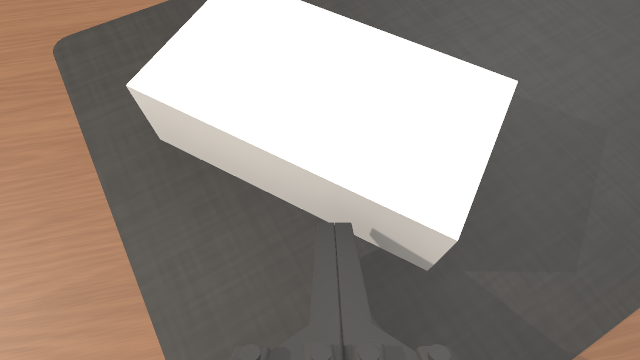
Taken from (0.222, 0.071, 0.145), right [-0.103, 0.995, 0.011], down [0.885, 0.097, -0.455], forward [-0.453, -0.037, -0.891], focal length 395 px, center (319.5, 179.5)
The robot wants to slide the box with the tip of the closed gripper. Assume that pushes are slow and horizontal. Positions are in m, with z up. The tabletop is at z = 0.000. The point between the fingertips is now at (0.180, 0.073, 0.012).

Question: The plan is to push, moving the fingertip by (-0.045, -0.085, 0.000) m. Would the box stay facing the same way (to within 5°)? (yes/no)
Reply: yes

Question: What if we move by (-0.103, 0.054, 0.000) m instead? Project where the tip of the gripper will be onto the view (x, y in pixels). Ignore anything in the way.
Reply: (469, 46)

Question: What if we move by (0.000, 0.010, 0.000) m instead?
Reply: (363, 250)
